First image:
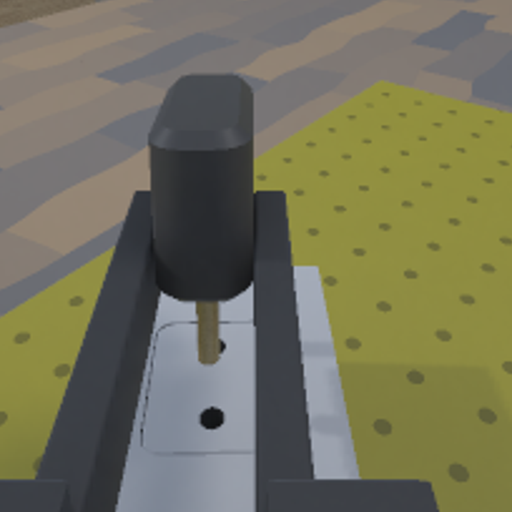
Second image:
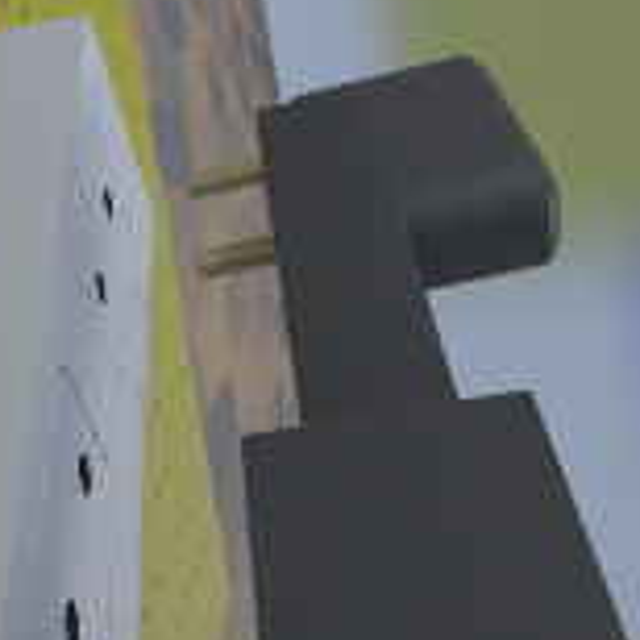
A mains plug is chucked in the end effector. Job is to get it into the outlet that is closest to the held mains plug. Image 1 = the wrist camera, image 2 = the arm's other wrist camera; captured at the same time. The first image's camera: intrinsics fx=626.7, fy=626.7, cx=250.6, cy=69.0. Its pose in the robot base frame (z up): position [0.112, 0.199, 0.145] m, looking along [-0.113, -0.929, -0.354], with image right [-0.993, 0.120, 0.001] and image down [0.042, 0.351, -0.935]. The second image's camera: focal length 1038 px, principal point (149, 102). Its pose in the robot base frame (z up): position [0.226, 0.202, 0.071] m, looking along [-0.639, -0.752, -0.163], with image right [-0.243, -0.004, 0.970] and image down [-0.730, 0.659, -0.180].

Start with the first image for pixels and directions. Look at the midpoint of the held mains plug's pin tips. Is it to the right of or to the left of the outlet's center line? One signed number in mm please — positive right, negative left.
0.0
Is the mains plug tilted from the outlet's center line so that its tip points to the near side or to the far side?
Near side
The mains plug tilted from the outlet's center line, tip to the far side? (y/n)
No
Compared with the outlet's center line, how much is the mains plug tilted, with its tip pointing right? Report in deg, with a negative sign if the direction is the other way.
0
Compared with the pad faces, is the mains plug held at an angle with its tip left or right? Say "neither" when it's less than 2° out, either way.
neither
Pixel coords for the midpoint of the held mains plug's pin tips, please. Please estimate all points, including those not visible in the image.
(212, 327)
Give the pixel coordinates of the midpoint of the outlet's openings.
(213, 380)
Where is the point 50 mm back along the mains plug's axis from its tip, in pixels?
(205, 102)
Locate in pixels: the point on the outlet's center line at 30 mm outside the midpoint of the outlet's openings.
(210, 266)
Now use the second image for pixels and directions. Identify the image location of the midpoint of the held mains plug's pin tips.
(190, 225)
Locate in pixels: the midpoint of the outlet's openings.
(105, 243)
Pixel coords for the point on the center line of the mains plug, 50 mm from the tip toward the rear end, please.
(512, 150)
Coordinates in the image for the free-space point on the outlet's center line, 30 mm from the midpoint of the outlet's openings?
(295, 212)
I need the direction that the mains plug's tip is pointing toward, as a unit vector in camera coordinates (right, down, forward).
[-0.97, 0.24, 0.09]
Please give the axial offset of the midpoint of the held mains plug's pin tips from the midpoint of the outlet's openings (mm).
13.7 mm
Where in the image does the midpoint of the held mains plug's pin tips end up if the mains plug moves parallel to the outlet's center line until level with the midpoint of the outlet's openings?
(105, 239)
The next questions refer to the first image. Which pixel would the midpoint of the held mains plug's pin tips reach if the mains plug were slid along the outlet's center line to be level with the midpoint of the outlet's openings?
(213, 376)
